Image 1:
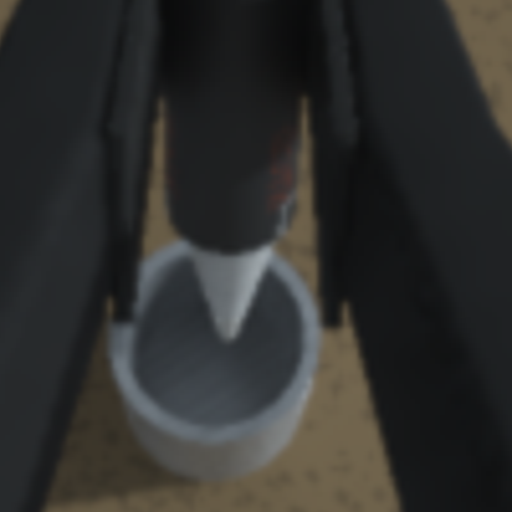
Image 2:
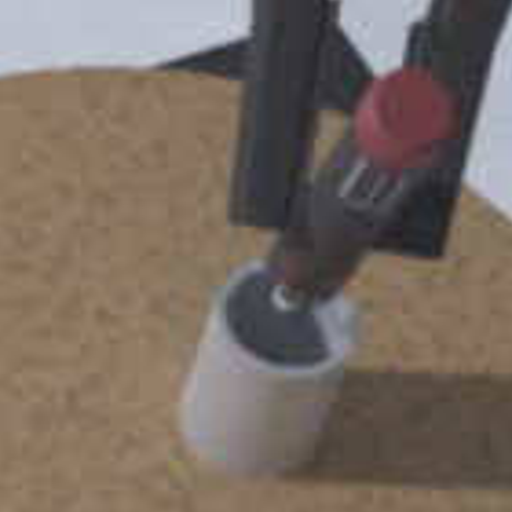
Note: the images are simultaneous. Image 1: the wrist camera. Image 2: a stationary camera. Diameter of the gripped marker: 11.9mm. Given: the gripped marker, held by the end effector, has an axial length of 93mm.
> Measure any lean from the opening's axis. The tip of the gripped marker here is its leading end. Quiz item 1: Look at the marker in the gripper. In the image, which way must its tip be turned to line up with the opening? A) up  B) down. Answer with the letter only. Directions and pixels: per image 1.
A

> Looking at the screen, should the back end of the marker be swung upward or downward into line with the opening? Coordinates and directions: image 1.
downward

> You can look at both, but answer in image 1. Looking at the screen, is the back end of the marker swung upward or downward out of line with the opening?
upward

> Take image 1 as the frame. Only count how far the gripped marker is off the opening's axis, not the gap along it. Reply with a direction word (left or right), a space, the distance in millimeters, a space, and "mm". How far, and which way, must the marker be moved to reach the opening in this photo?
left 1.3 mm

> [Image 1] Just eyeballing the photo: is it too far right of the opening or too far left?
It's too far right.

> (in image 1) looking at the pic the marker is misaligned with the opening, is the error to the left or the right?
to the right
